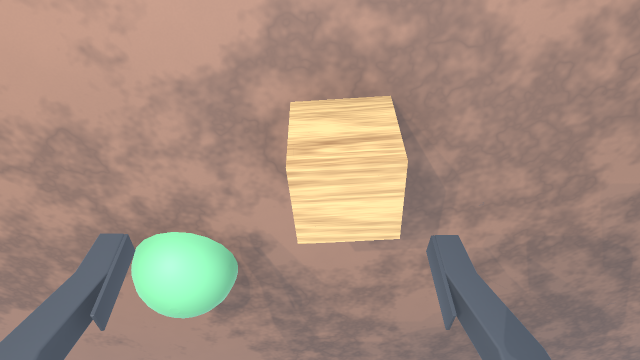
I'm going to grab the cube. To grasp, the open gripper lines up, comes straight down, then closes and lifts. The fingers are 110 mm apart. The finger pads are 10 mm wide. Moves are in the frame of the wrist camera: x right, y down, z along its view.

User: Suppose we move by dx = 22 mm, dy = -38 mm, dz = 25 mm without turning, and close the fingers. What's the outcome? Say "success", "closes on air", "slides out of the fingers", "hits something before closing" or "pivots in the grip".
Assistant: success
